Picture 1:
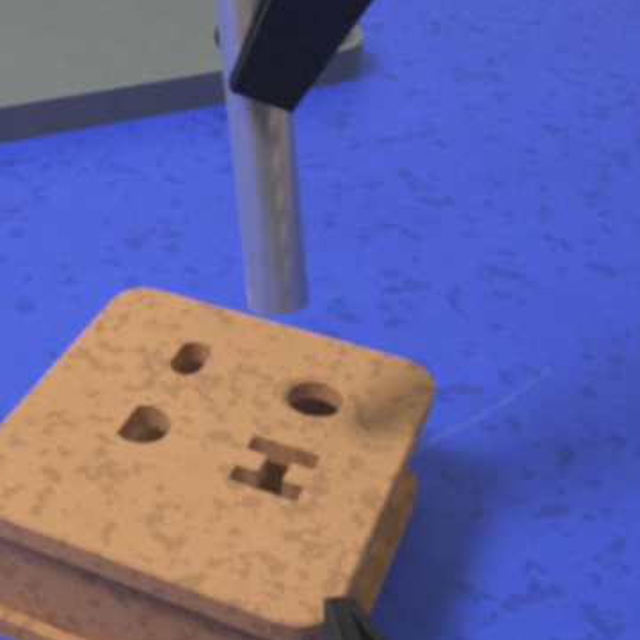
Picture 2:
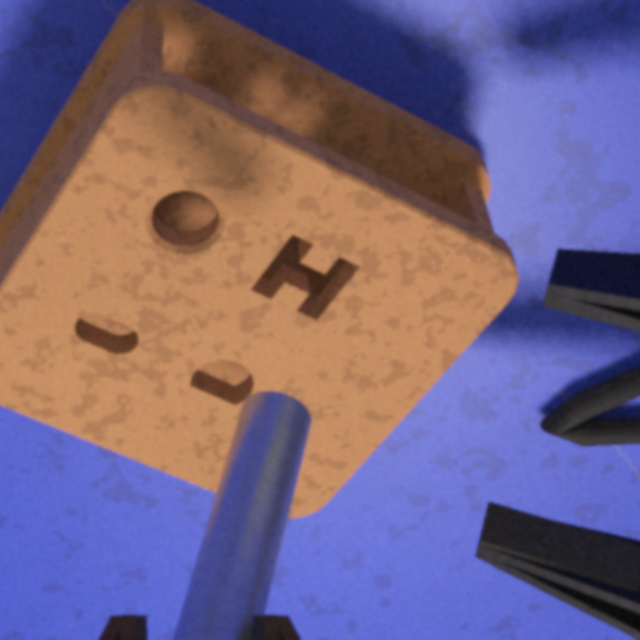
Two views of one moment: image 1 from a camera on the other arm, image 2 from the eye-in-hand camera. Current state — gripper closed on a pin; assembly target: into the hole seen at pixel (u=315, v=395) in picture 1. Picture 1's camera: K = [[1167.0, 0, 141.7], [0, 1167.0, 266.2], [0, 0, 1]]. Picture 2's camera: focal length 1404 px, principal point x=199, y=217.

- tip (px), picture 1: x=279, y=303
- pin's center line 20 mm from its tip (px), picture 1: x=264, y=156
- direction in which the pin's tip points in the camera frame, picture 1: [0.13, 0.93, 0.33]
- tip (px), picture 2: x=276, y=415
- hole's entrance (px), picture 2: x=185, y=222
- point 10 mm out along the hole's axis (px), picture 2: x=184, y=271
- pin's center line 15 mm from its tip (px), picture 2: x=247, y=523
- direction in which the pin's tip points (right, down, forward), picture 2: [0.24, -0.65, 0.72]
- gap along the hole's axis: 24.6 mm
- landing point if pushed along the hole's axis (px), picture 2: x=267, y=280
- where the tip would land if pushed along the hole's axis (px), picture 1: x=267, y=444
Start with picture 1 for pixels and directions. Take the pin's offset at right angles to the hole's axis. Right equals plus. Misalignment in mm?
-6.3 mm
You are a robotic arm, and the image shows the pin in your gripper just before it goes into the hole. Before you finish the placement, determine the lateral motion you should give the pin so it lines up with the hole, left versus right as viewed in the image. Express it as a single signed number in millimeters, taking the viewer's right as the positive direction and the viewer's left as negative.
+6.3 mm
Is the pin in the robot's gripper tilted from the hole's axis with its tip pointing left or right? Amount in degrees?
10° right
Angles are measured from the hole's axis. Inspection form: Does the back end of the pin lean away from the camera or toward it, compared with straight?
The back end leans 12° away from the camera.
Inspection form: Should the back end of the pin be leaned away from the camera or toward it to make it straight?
The back end should be leaned 12° toward the camera.
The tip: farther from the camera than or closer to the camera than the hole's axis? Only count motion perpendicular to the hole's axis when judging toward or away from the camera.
closer
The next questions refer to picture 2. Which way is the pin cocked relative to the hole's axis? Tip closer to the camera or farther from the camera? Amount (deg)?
7° closer
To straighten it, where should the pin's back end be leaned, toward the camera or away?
It should be leaned toward the camera.
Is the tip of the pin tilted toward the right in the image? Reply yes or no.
yes
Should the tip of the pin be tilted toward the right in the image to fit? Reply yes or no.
no
